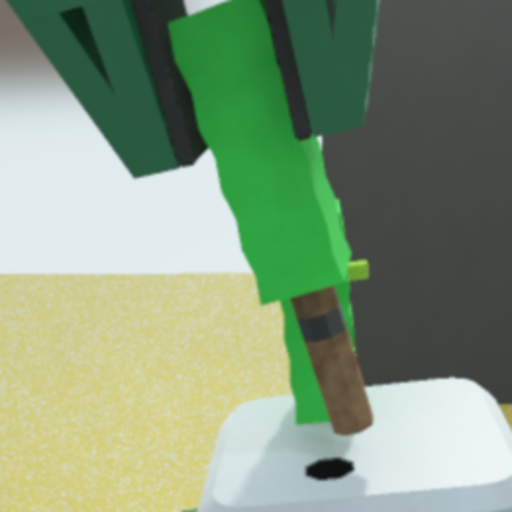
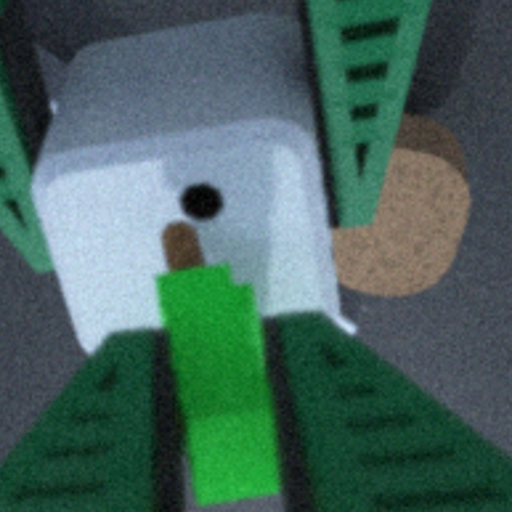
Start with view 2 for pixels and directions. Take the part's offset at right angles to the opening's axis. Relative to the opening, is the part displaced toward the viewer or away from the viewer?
Away from the viewer
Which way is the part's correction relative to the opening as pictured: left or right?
Right
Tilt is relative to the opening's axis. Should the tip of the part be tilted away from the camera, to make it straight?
No
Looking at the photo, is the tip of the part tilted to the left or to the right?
To the left.
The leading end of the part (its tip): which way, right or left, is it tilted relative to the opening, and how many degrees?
Left, 10°
